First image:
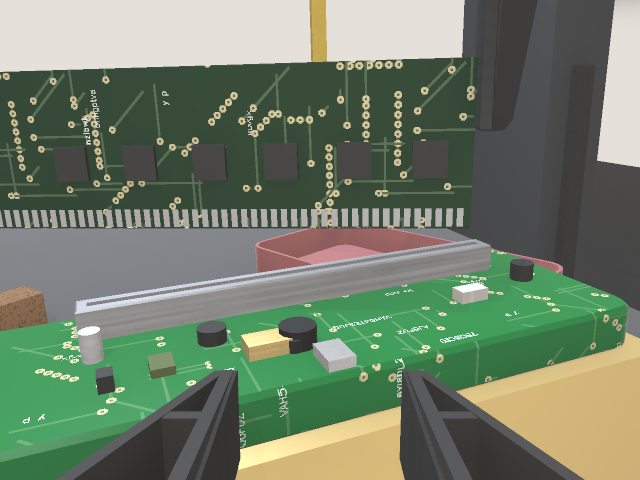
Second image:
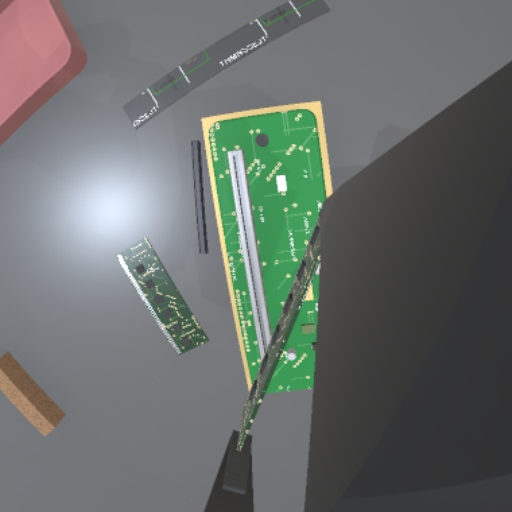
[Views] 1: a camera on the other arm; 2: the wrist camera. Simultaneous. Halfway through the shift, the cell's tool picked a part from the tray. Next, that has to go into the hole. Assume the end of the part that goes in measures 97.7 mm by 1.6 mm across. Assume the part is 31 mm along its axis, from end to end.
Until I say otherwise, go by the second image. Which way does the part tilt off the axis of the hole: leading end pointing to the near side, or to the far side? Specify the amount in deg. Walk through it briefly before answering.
If it were straight, the part would be seen about 23° from end-on
It's seen about 23° from end-on
Its rear end leans 23 - 23 = 0°
Answer: 0°
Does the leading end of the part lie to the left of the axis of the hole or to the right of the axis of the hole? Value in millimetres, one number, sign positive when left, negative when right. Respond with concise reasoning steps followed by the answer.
Leading end at [280, 320], hole at [251, 265]
Gap along the axis ≈ 15.5 mm
Pushed straight in, it lands at [280, 306]
Its miss has a component of 34.1 px right
Scale that way ≈ 2.2 px/mm
Offset = 34.1 / 2.2 = 15.5 mm
Answer: -15.5
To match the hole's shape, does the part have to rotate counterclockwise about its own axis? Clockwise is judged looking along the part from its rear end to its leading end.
yes
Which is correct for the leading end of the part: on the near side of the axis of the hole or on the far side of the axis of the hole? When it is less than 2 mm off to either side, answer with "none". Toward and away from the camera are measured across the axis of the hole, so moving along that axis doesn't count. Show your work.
The second image: leading end at [280, 320], hole at [251, 265]
The first image: leading end at [222, 227], hole at [306, 269]
Let g be the gap along the axis, d the offset away from the second image's camera, and s the offset to the right in the second image
s ≈ 15.5 mm
In the second image it looks 18.8 mm out along the axis: 0.27 g + 0.95 d - 0.16 s = 18.8
In the first image it looks 9.1 mm out along the axis: 0.94 g - 0.02 d - 0.33 s = 9.1
Solving: g = 15.5 mm, d = 18.0 mm
Answer: far side
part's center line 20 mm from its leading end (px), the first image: [214, 127]
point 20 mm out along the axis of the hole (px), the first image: [303, 187]
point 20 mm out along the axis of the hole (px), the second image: [247, 278]
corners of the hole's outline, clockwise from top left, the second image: [233, 160], [238, 159], [269, 356], [265, 357]
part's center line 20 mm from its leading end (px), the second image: [279, 341]
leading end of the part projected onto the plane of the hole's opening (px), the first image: [227, 298]
